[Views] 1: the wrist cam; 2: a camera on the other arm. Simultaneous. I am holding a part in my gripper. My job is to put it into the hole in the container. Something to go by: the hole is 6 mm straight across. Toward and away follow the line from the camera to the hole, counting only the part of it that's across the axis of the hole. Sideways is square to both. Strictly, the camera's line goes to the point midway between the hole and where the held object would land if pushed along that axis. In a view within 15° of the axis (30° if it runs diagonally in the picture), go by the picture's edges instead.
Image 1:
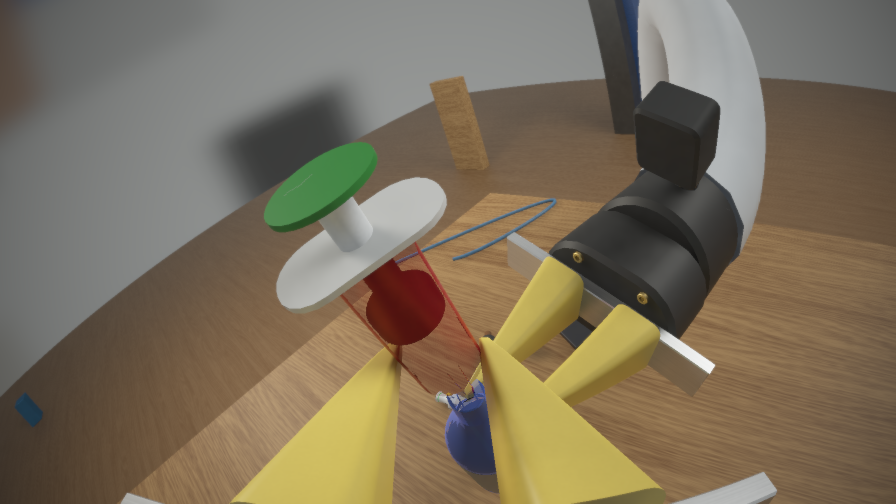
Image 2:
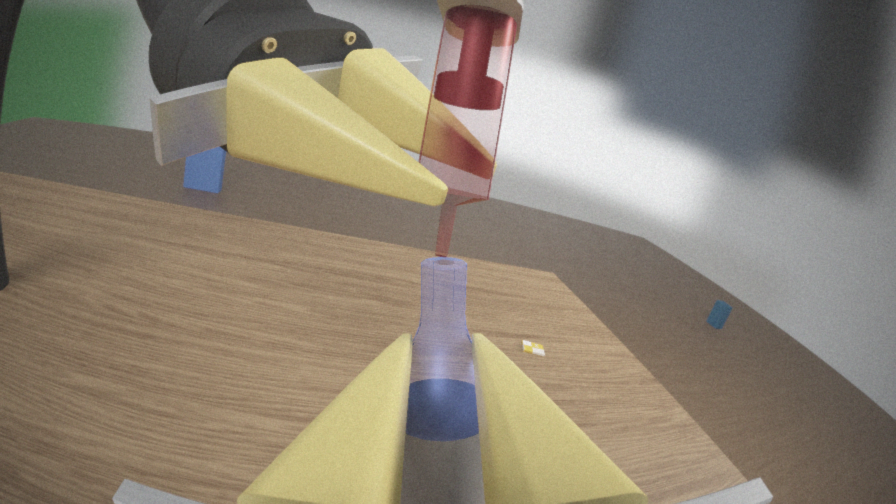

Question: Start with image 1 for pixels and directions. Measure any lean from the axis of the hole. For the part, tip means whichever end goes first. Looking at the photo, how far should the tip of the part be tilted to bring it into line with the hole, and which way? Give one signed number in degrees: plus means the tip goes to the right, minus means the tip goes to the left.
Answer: -6°
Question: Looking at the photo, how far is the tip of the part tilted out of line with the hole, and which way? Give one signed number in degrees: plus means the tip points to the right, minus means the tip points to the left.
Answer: 6°
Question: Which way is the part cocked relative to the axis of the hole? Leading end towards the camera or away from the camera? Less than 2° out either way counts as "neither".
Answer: towards
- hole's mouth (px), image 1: [465, 393]
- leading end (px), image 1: [469, 390]
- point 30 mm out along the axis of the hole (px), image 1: [442, 350]
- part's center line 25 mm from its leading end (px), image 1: [438, 350]
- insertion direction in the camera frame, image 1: [0.23, 0.67, 0.70]
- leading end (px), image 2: [440, 255]
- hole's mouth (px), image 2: [443, 262]
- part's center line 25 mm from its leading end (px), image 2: [456, 164]
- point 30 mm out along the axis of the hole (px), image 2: [446, 152]
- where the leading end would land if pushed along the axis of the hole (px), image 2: [440, 263]
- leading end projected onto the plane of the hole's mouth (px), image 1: [470, 392]
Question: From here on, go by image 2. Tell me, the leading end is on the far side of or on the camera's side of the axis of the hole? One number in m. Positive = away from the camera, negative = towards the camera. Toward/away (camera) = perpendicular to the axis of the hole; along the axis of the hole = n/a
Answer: -0.0013
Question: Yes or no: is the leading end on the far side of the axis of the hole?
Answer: no
